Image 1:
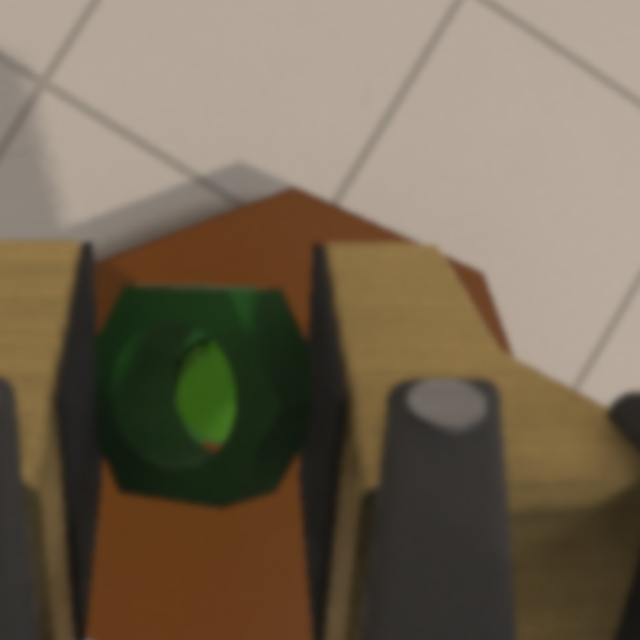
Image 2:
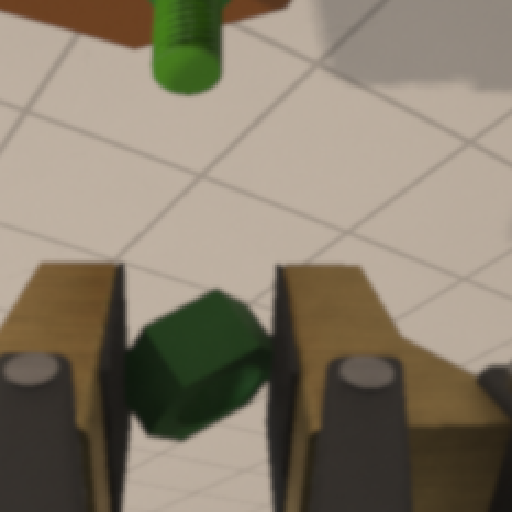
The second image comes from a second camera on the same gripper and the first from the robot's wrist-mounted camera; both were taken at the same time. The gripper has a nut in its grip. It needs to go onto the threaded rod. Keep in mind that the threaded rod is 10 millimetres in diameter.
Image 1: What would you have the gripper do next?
Swing the nut's tail end 32.1° right, pivoting on its leading end. Shift the nut 4.8 mm down in the image. Then slide it straight on.
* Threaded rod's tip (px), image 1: [219, 397]
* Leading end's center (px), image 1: [230, 386]
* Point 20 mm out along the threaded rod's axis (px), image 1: [222, 420]
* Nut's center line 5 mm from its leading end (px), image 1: [196, 391]
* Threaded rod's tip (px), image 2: [187, 73]
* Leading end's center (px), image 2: [179, 339]
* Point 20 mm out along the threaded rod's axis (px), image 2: [184, 192]
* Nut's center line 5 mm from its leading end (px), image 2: [202, 372]
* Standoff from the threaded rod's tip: 37.3 mm
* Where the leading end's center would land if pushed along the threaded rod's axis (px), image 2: [185, 97]
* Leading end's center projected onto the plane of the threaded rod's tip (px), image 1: [222, 353]
